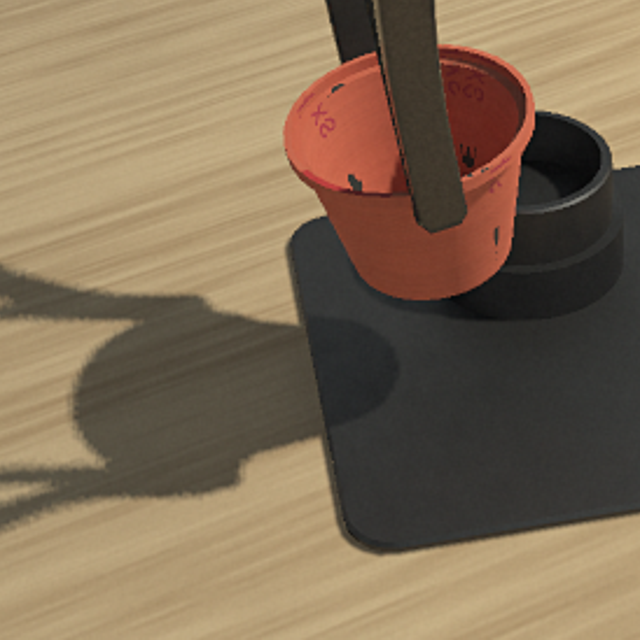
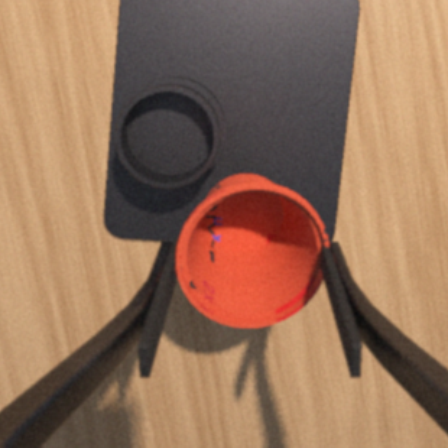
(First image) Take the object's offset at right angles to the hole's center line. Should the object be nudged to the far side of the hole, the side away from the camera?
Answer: Yes
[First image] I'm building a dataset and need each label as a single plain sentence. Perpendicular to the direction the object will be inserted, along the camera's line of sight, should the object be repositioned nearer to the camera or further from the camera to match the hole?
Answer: It should be repositioned further from the camera.
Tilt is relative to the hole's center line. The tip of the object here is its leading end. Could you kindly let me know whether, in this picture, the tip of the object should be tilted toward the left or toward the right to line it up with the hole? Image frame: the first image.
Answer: The tip should be tilted toward the left.
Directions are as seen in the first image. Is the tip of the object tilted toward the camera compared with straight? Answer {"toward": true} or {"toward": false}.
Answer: {"toward": false}
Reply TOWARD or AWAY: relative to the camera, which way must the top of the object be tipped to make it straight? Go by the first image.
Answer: AWAY
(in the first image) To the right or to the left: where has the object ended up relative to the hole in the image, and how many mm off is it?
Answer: To the left, 15 mm
